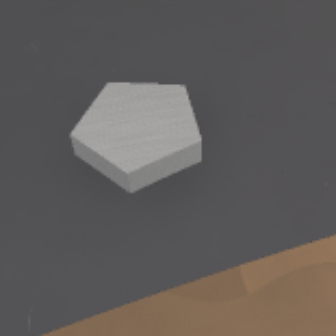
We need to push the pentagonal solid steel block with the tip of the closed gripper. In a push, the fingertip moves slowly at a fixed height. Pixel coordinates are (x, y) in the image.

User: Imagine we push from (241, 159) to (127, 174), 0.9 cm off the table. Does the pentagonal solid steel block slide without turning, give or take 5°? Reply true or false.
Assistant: false

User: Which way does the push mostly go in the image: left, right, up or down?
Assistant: left
